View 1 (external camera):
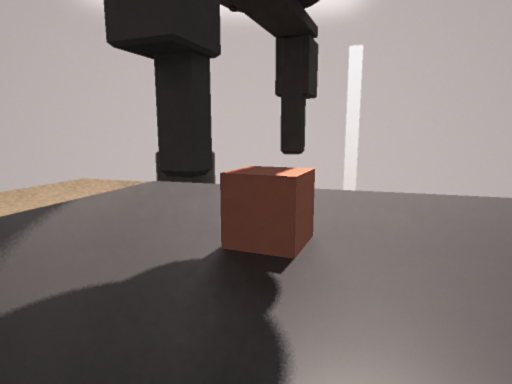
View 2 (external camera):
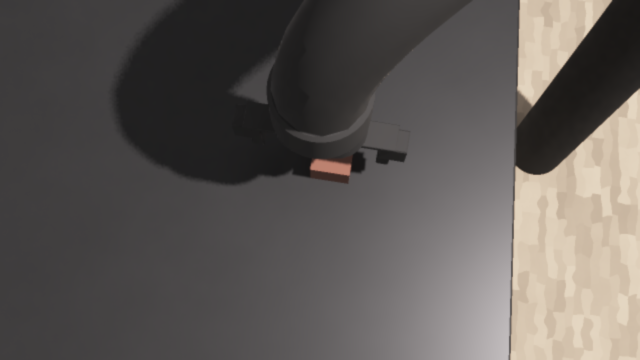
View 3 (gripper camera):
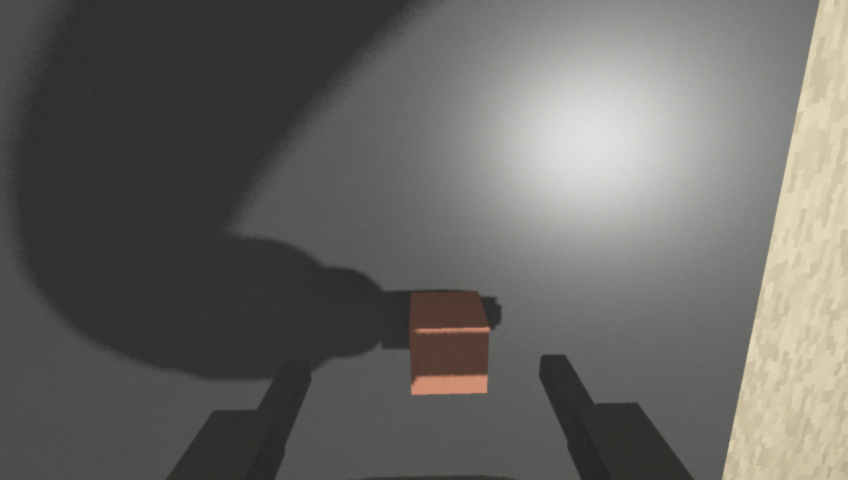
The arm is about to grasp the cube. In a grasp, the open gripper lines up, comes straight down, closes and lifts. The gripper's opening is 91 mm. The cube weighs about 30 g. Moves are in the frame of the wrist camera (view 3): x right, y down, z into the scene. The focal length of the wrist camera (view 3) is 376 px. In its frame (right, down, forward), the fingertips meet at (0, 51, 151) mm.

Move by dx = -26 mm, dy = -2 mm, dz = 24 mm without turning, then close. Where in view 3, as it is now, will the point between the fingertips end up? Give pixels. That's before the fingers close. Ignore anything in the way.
(369, 345)

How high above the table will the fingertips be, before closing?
13 mm

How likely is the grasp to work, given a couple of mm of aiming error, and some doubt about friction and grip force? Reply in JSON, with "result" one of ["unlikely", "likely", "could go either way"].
{"result": "unlikely"}
